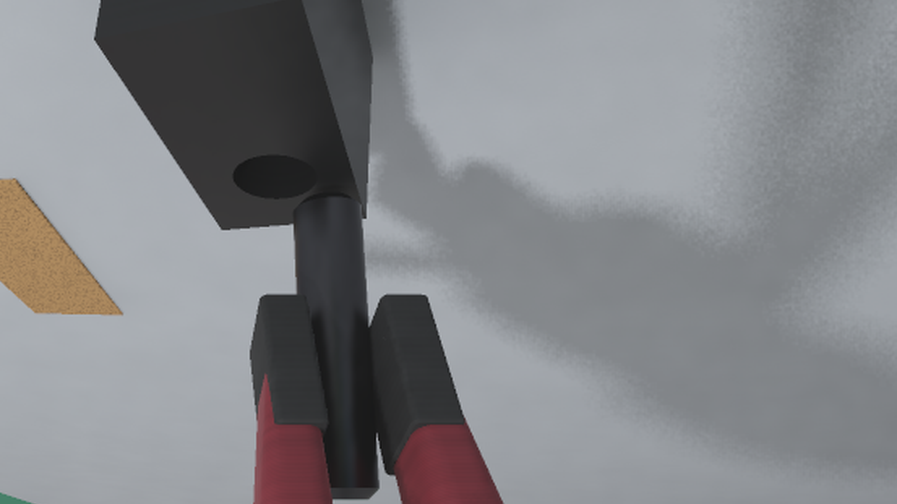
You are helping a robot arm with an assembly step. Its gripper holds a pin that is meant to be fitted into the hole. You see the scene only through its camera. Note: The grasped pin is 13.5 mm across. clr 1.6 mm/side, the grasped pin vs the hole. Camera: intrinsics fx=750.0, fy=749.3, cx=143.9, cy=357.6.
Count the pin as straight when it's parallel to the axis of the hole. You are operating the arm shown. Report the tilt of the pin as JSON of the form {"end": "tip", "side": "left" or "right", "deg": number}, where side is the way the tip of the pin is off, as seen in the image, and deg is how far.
{"end": "tip", "side": "left", "deg": 6}
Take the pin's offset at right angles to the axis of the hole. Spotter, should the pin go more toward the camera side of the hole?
Yes
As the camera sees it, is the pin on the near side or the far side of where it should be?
the far side
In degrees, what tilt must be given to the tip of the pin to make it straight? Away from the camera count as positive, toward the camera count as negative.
+6°
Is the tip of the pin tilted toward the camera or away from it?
toward
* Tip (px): (326, 201)
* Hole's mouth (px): (274, 178)
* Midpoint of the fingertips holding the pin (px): (334, 325)
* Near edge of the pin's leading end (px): (328, 191)
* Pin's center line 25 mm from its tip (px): (332, 321)
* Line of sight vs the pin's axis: 67°
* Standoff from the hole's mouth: 2.7 mm
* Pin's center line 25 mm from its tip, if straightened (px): (319, 317)
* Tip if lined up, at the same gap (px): (273, 189)
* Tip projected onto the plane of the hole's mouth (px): (327, 190)
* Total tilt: 8°
